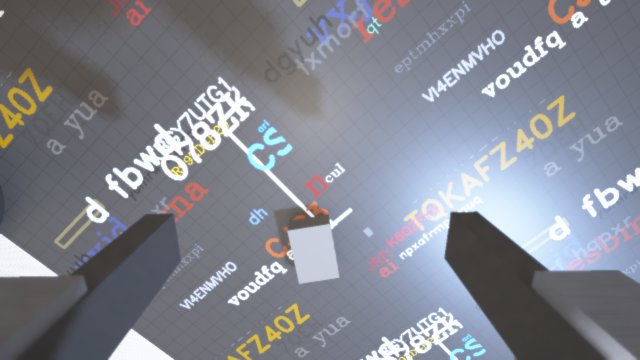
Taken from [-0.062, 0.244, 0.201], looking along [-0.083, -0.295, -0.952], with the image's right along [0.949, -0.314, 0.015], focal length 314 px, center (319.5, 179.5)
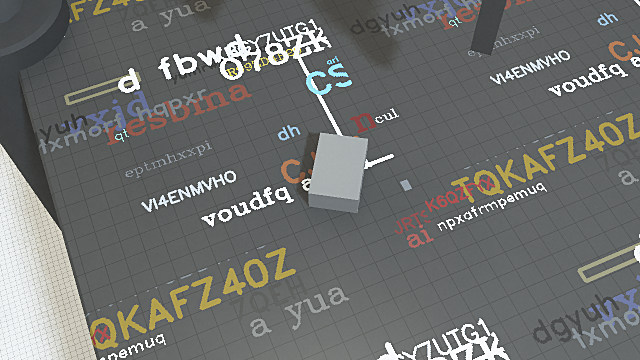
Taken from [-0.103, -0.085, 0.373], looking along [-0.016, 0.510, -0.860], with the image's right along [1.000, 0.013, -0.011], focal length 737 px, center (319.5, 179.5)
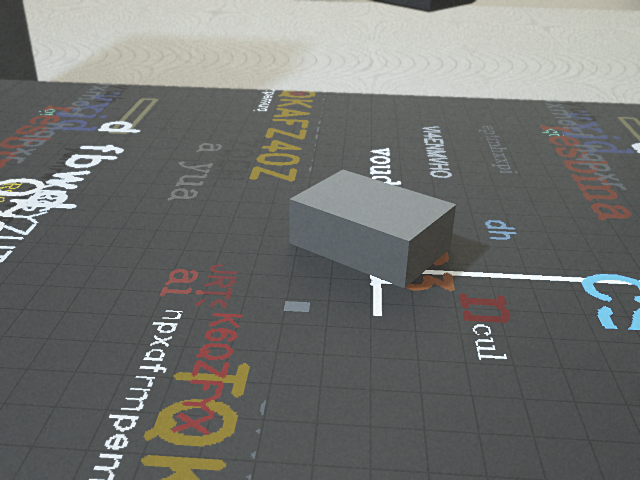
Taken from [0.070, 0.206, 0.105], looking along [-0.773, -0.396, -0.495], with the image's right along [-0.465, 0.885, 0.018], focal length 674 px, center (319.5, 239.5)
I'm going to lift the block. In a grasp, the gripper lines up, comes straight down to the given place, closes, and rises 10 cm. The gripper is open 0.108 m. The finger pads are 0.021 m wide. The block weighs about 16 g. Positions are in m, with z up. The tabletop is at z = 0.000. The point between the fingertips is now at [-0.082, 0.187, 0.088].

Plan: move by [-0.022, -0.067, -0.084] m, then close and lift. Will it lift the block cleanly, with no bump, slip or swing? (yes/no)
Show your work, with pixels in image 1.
Open fingertips: [239, 269] and [388, 267]
Their height above the table: 0.004 m
Way in: clear.
The fingers overlap it by 0.012 m from their tips.
Width at the pads: 0.028 m
Once gripped, the pads press on it head-on.
Weight: about 16 g
Center of mass: [314, 249], 0.016 m horizontally from the middle of where it's gripped
The pads can hold that.
Answer: yes

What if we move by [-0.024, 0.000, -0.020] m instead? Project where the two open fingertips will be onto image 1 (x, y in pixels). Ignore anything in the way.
[149, 231] and [379, 229]

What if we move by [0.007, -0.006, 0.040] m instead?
[149, 316] and [530, 312]

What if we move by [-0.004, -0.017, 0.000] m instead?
[188, 275] and [446, 272]

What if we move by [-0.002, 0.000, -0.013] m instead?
[186, 224] and [431, 222]
